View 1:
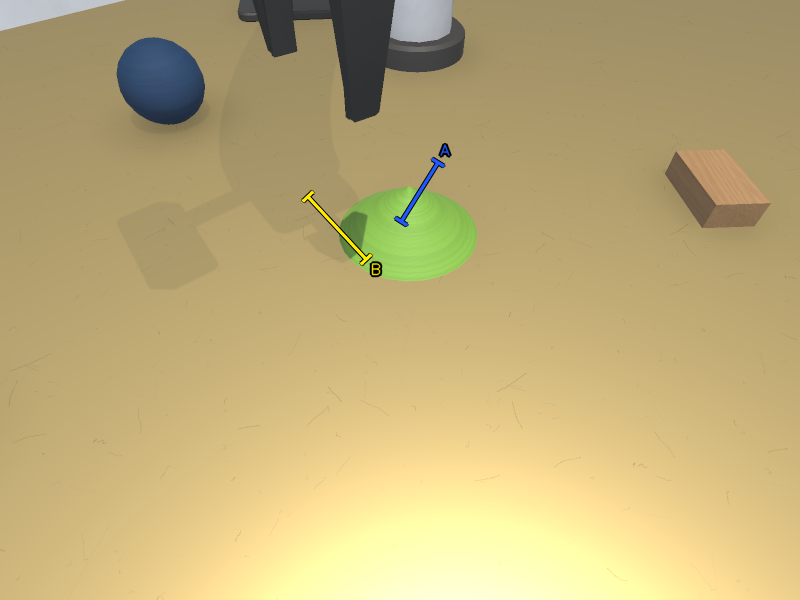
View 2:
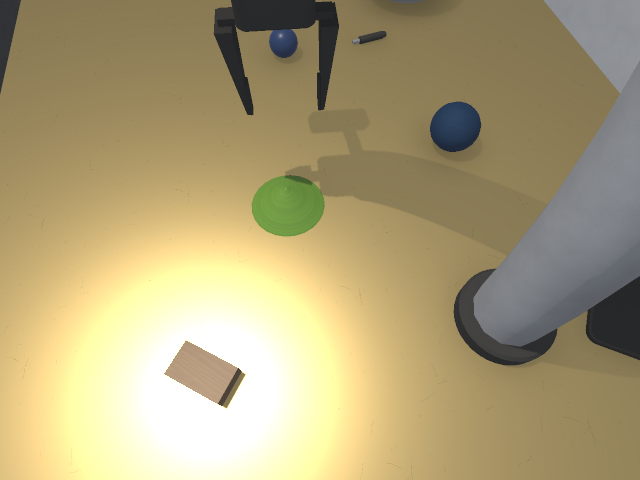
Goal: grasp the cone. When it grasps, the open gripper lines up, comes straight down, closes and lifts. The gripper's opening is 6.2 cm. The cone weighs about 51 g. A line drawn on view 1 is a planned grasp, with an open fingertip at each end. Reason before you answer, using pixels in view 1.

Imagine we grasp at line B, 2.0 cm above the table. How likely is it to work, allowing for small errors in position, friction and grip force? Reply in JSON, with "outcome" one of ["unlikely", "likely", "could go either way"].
Open fingertips: (307, 196) and (366, 259)
Way in: clear.
Between the pads: nothing. They close 1.7 cm short of it.
Answer: {"outcome": "unlikely"}
